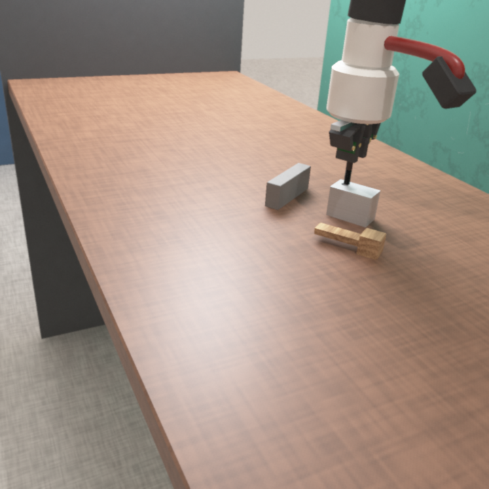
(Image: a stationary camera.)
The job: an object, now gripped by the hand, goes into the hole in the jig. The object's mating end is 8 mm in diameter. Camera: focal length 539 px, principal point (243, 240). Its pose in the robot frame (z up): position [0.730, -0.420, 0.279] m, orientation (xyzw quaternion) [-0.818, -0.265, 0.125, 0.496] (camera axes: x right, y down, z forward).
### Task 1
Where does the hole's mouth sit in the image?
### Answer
(345, 184)
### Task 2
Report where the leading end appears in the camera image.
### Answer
(346, 183)
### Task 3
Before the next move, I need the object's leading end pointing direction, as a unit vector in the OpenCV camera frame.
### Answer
[-0.06, 0.88, 0.47]
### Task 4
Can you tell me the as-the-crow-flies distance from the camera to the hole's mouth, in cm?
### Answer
65.9 cm
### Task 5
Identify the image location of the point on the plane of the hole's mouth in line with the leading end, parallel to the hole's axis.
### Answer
(346, 185)
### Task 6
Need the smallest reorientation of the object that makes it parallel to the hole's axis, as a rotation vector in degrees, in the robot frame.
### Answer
[0, 0, 0]
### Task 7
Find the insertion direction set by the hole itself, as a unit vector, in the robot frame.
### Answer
[0.00, 0.00, -1.00]
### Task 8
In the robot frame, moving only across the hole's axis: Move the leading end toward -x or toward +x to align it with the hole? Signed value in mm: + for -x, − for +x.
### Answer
2.8
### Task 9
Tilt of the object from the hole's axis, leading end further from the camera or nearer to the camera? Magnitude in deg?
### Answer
Can't tell exactly from this view: somewhere between 16° nearer and 13° further. A closer look or another angle would help.
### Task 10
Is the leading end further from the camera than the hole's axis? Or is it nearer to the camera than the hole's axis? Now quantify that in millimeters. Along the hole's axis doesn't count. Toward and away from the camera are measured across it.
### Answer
Can't tell exactly from this view: probably between 13.0 mm nearer and 1.0 mm further. A closer look or another angle would help.
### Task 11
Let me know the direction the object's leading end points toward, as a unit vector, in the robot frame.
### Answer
[0.00, 0.00, -1.00]
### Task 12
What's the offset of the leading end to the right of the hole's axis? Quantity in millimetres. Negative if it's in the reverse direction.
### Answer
1.7
